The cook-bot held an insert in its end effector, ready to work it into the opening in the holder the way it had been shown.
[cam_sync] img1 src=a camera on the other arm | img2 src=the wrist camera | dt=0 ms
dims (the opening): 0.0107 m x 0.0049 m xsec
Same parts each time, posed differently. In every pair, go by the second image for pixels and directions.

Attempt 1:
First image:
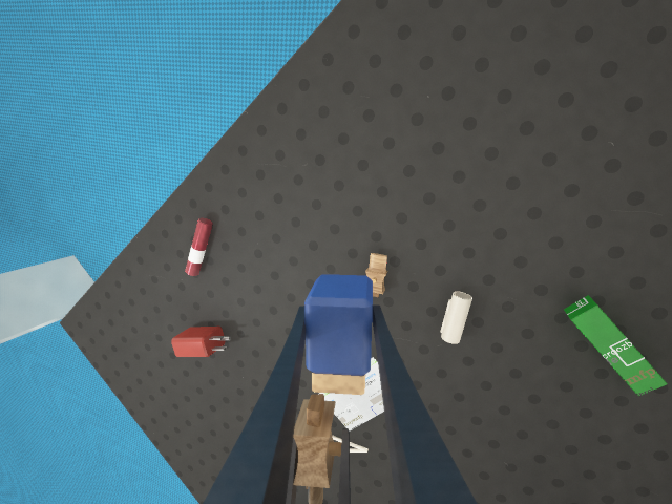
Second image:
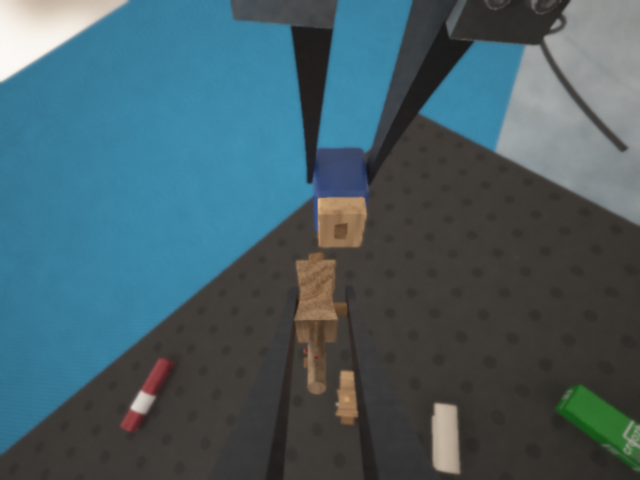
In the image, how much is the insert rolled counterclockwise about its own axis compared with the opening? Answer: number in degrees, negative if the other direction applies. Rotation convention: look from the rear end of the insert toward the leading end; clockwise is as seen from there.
0

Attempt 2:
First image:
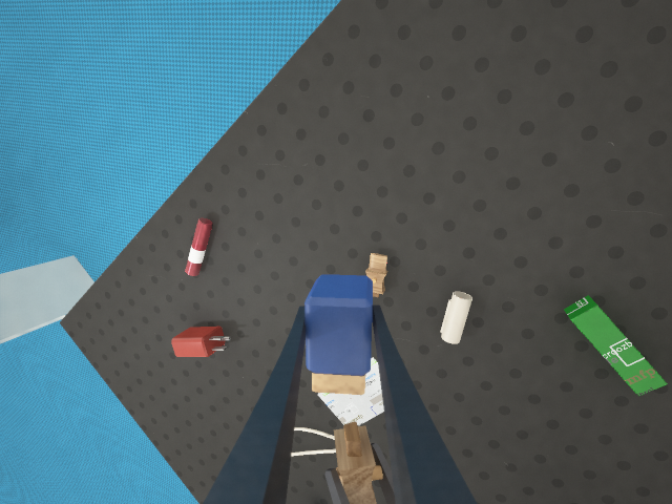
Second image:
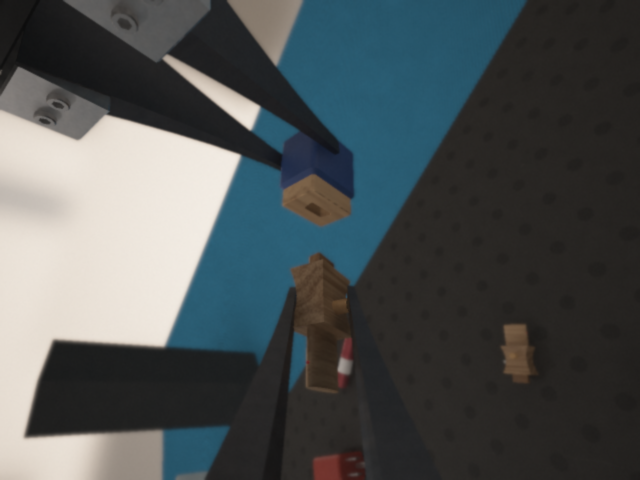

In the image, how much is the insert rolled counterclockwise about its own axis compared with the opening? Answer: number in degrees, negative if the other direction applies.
-11

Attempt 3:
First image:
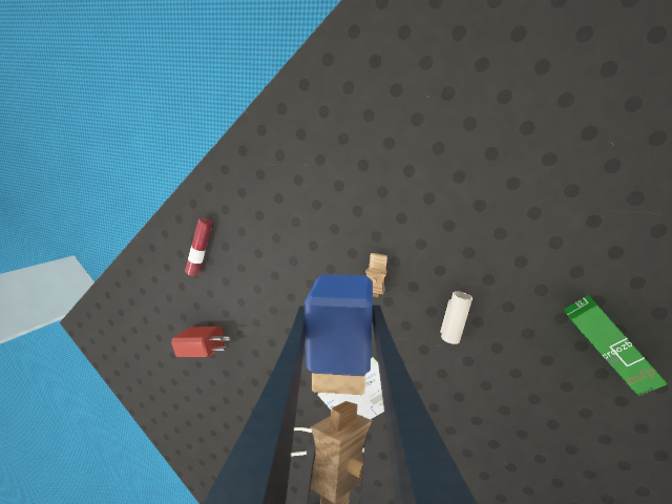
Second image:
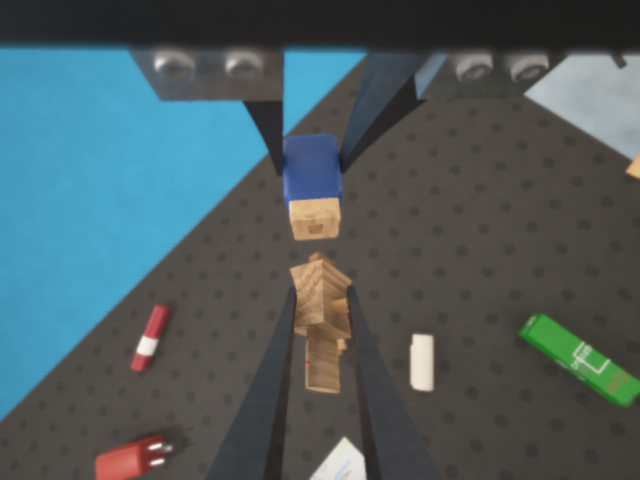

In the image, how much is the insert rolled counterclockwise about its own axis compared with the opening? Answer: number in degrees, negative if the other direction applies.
31

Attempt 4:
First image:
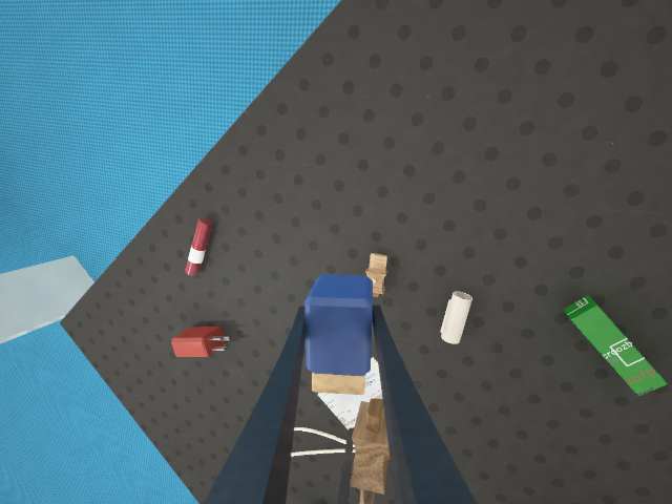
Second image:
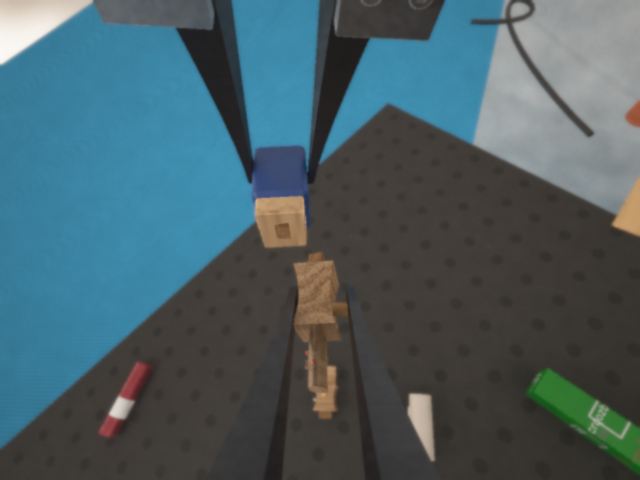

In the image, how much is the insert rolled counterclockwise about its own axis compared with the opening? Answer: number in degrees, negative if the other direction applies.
7

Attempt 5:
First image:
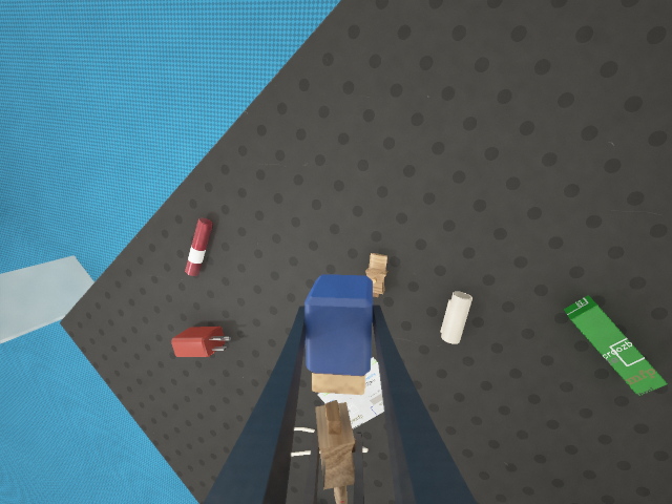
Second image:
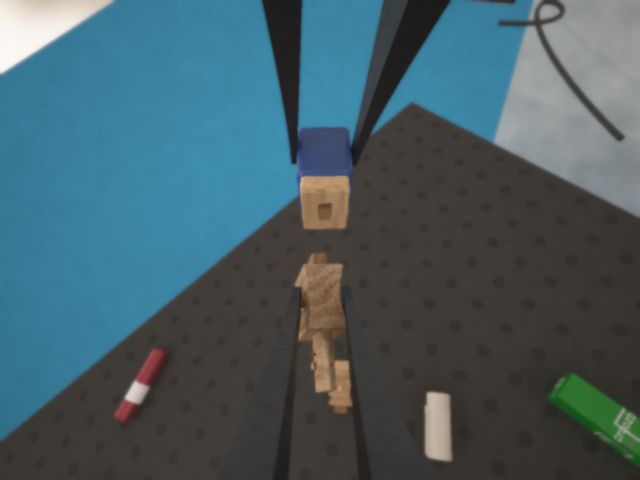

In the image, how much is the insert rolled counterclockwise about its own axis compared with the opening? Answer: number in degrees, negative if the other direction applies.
-13

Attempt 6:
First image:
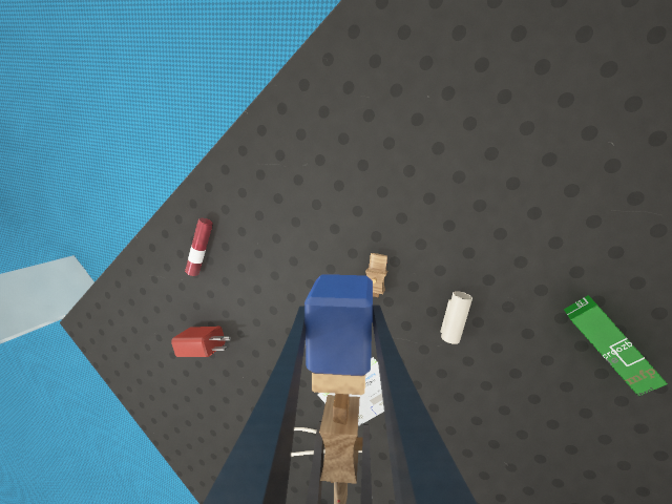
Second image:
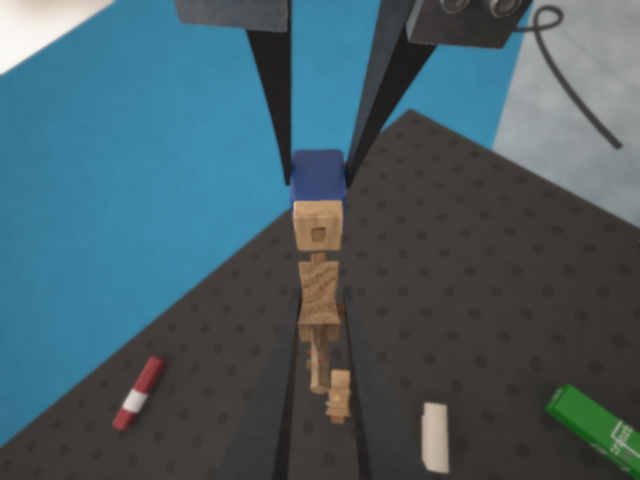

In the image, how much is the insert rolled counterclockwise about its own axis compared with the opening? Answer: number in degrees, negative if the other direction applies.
0
